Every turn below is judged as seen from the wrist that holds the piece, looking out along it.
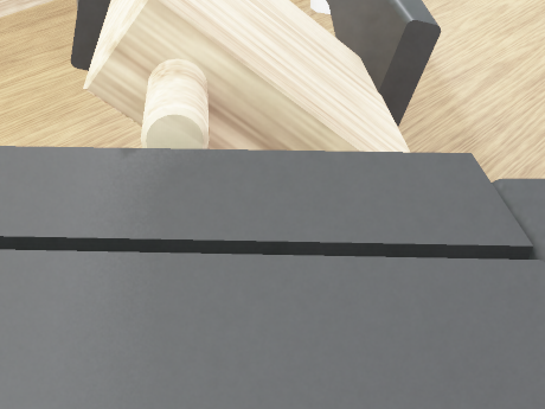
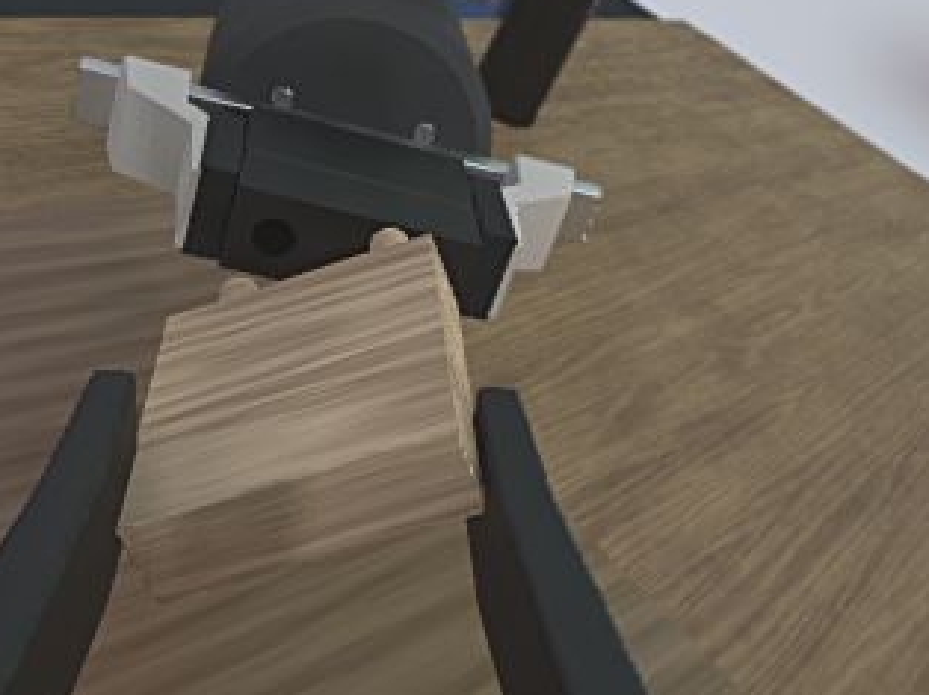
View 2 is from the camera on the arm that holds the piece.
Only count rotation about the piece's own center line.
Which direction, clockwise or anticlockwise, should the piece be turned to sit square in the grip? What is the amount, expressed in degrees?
Clockwise, 24 deg
